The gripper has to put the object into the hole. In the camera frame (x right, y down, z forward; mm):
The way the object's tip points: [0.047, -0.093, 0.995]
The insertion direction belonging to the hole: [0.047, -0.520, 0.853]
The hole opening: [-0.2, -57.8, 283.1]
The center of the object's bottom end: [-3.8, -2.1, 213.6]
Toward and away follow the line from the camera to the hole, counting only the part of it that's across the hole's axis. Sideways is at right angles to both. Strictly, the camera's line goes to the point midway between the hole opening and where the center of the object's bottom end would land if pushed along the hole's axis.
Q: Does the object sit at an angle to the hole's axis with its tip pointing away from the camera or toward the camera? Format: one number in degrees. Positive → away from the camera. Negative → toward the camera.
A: +26

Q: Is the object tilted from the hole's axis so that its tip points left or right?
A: Right

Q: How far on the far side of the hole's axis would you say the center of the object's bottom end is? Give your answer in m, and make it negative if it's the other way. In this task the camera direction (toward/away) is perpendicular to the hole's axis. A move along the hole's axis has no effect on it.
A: +0.011

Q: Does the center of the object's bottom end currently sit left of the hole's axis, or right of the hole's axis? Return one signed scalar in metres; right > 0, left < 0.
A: +0.002
